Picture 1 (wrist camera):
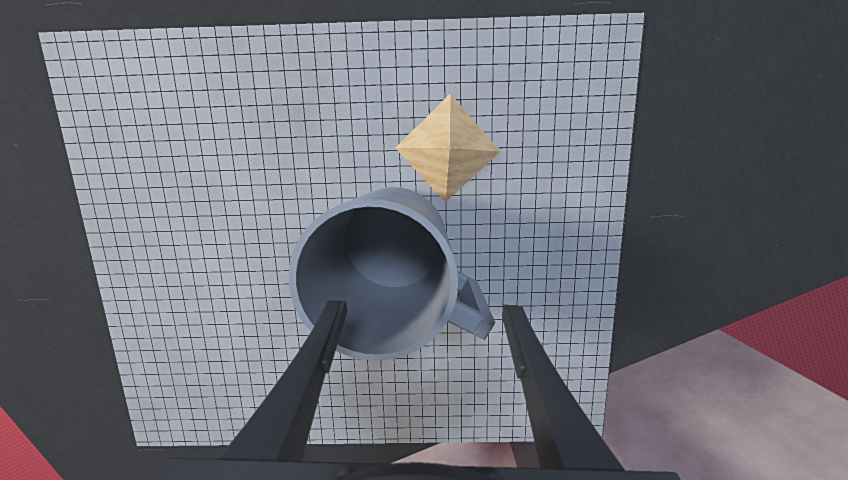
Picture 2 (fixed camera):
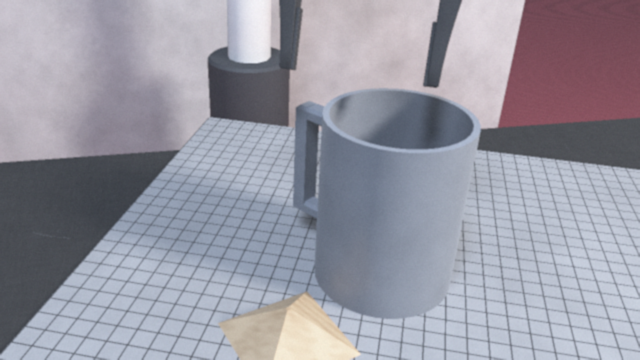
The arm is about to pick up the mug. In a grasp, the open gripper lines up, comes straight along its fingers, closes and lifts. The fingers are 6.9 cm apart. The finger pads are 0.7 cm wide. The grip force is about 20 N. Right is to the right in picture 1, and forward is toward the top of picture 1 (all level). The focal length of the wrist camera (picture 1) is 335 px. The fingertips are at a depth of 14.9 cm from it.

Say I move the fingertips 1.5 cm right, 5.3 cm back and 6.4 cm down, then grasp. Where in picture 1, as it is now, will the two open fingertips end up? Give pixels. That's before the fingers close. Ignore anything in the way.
[395, 341] and [499, 344]

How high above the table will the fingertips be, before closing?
5.6 cm

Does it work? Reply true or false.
false

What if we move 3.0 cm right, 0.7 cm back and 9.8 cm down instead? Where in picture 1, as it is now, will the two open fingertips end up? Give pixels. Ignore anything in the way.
[419, 260] and [513, 263]

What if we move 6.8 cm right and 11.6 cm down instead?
[468, 246] and [557, 248]
